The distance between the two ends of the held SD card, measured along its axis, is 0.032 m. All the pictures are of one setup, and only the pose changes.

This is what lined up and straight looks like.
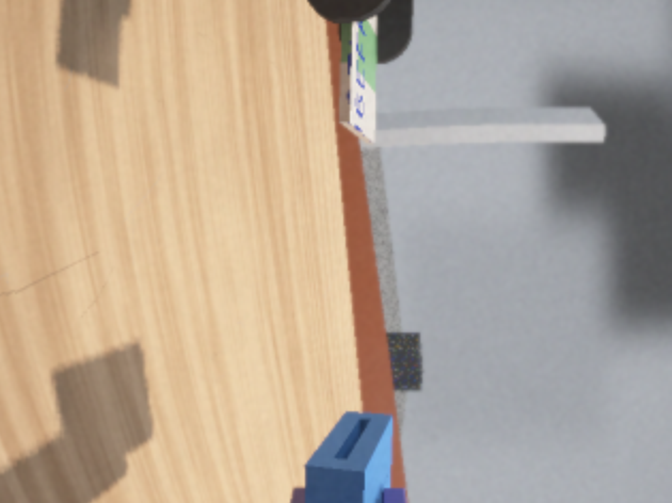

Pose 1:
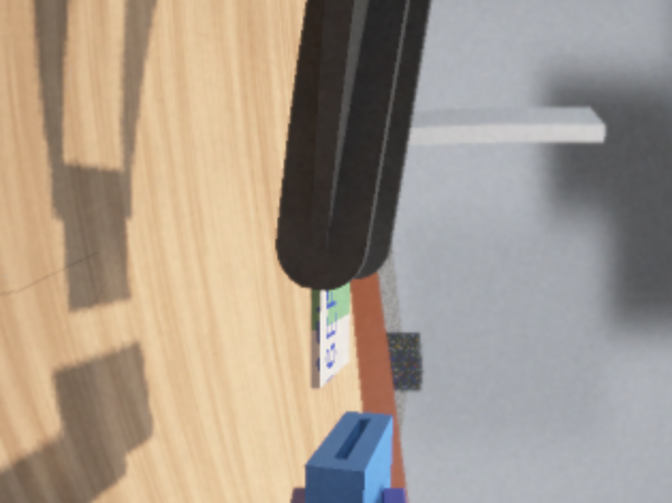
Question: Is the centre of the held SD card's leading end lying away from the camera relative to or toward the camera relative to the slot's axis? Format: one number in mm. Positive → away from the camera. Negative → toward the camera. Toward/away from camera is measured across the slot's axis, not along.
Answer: 3.0
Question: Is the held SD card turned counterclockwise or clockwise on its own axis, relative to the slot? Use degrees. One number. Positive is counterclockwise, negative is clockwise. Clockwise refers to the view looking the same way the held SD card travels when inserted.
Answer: 0
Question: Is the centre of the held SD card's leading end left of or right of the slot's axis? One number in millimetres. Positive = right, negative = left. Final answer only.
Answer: -5.1
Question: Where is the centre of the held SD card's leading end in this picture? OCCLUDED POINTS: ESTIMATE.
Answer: (331, 374)
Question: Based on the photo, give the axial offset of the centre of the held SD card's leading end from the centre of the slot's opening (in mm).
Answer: 13.6 mm

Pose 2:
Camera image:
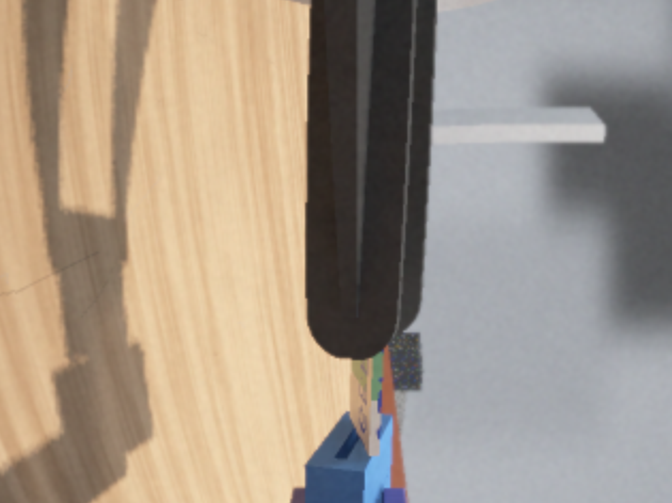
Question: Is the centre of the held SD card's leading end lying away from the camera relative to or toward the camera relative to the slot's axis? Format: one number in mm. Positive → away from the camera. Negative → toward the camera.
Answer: -0.4
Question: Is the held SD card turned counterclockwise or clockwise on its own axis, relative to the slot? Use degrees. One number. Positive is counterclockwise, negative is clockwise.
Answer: 23
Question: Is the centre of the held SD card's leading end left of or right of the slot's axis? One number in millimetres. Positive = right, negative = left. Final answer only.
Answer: 1.9
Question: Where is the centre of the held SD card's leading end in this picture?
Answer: (362, 434)
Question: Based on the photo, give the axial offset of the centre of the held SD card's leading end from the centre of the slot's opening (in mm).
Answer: 0.8 mm

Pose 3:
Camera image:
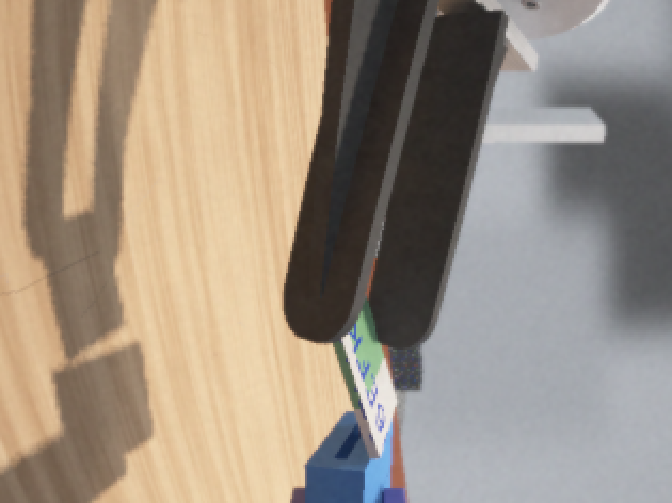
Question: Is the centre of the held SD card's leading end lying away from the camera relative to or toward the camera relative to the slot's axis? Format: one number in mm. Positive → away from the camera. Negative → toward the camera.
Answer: -1.1
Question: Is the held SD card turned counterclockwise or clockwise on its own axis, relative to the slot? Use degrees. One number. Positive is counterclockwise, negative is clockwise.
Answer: -1
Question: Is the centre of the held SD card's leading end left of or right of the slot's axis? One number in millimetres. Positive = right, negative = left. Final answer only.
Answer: 6.7
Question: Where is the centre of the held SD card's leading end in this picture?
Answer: (384, 428)
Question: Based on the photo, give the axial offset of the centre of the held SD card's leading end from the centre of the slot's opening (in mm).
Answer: 2.6 mm
